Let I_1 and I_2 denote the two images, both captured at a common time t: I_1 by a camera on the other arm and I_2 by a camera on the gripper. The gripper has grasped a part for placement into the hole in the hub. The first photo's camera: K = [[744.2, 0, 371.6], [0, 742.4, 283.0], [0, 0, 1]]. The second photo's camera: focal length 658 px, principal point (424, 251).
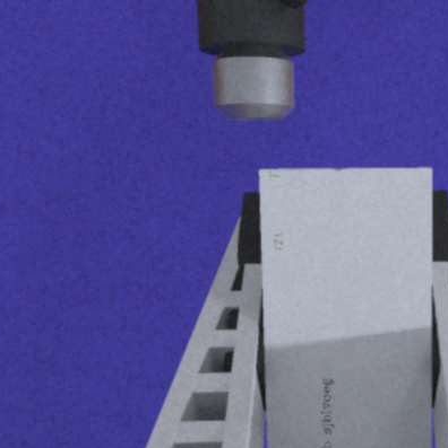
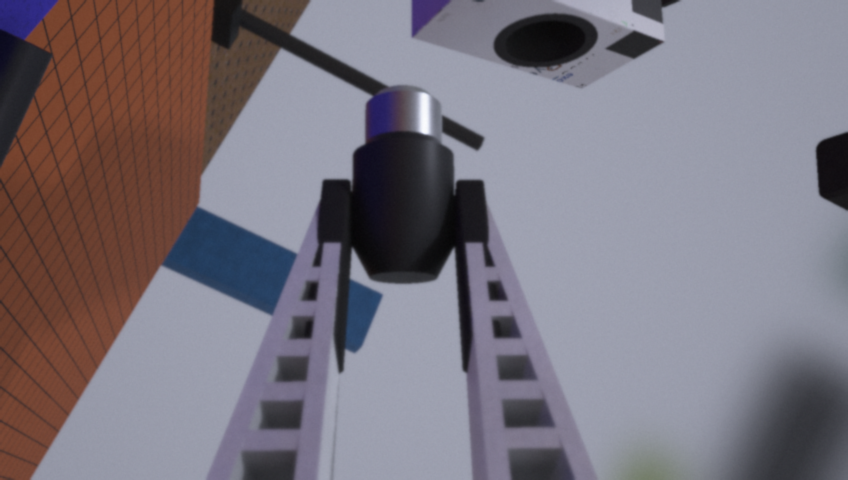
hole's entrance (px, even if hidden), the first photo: (345, 169)
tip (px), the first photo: (254, 119)
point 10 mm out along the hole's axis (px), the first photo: (344, 113)
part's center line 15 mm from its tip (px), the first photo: (252, 45)
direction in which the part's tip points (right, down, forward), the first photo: [0.01, 0.99, 0.14]
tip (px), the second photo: (403, 97)
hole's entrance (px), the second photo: (544, 42)
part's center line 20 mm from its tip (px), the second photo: (403, 183)
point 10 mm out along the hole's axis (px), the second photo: (547, 84)
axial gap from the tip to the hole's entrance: 10.9 mm
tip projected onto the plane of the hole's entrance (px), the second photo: (403, 52)
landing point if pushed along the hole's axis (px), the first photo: (256, 171)

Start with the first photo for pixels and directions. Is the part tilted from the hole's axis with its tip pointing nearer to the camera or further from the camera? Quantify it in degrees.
0°

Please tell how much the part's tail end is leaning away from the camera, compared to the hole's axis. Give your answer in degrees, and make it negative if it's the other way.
0

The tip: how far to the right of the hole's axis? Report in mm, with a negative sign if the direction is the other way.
-17.3

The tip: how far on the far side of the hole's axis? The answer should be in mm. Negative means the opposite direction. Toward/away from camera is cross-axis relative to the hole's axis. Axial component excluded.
26.1
